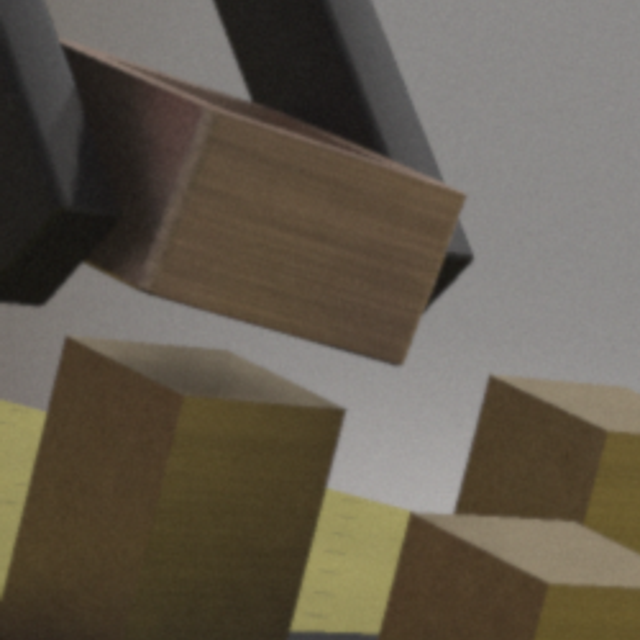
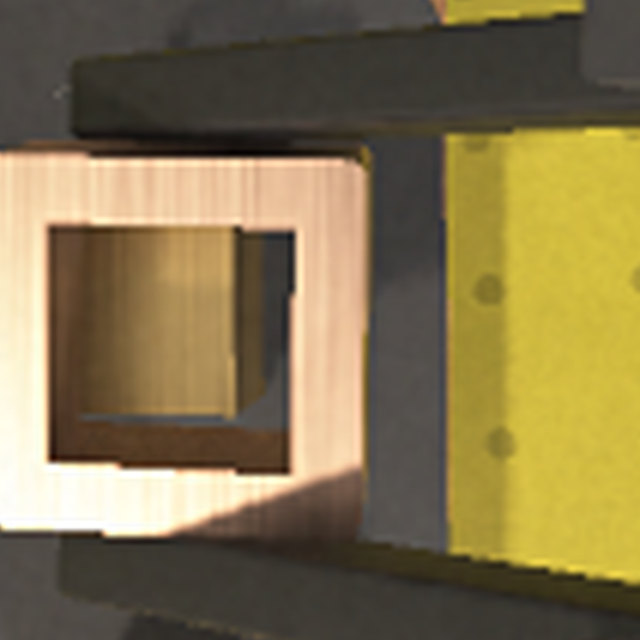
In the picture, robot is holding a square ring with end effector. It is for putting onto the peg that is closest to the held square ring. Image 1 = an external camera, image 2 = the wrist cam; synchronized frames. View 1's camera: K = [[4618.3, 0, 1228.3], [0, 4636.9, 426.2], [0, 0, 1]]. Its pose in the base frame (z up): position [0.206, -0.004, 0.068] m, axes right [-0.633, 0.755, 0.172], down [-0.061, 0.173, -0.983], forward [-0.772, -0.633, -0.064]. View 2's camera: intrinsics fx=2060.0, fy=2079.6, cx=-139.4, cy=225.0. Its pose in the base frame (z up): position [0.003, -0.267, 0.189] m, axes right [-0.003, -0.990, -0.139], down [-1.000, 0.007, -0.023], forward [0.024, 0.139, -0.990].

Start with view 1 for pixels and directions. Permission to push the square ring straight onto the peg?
Not yet. Swing the square ring's back end 6° left and 5° to the near side, pivoting on its leading end. Move the square ring 3 mm right and 4 mm to the near side. Then push it straight on.
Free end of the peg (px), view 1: (206, 372)
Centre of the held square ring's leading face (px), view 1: (182, 285)
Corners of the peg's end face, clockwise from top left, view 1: (65, 335), (227, 350), (346, 409), (184, 395)
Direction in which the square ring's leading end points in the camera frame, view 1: [-0.36, 0.93, 0.04]
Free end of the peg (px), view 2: (133, 314)
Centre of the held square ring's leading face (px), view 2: (191, 314)
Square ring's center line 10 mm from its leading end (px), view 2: (174, 339)
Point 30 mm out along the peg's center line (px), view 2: (60, 325)
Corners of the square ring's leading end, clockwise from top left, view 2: (20, 138), (372, 142), (366, 494), (21, 476)
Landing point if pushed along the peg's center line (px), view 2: (199, 313)
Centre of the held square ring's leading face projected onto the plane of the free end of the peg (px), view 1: (166, 352)
